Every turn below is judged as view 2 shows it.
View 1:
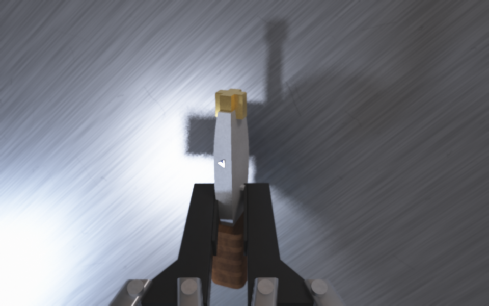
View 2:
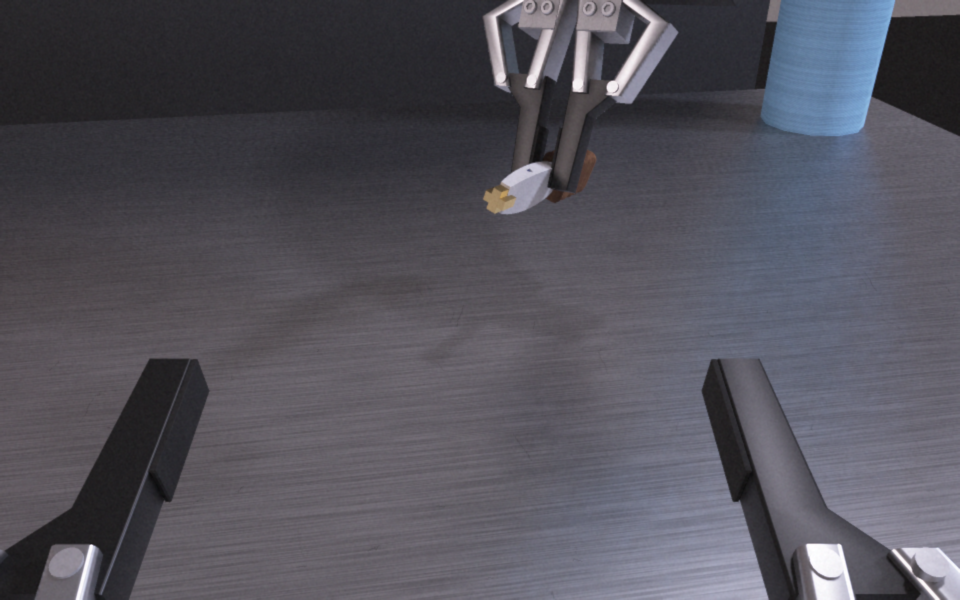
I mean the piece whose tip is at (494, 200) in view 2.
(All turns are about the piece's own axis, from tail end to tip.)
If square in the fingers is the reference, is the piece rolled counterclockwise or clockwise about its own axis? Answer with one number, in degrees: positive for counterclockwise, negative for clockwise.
-20
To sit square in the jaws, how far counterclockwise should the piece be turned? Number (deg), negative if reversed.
20
